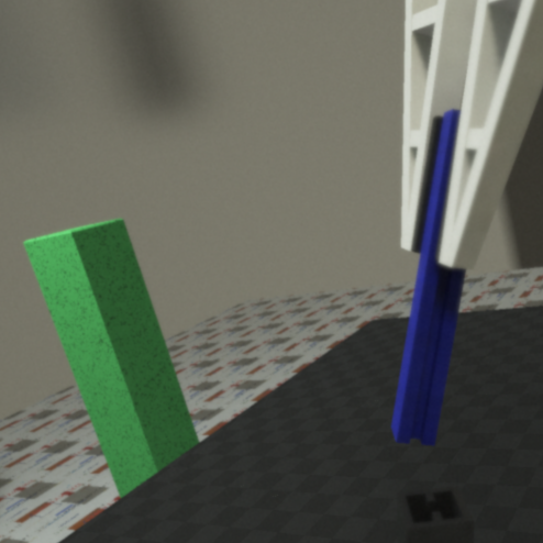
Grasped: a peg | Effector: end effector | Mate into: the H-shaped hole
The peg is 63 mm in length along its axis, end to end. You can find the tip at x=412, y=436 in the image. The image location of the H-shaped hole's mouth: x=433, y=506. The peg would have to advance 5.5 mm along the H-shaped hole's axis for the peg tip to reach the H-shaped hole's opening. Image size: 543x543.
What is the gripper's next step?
Swing the peg's back end 10 degrees left and 4 degrees closer to the camera, pivoting on its tip. Move the peg 4 mm right and 16 mm closer to the camera. Then guide it straight in.
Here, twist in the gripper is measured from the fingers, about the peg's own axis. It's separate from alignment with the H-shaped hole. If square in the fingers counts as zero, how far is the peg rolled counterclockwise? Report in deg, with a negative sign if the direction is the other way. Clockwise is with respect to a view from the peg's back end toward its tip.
-15
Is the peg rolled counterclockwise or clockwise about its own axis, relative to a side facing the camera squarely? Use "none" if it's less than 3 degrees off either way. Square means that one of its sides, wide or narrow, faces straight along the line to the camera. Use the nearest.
counterclockwise
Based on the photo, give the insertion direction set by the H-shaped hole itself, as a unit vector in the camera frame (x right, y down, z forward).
[0.00, 0.98, 0.21]
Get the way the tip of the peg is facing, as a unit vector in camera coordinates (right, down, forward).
[-0.17, 0.98, 0.14]
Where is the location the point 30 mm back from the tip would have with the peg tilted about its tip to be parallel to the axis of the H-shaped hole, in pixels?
x=411, y=289
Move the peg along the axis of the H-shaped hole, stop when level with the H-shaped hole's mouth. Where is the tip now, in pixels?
x=412, y=461
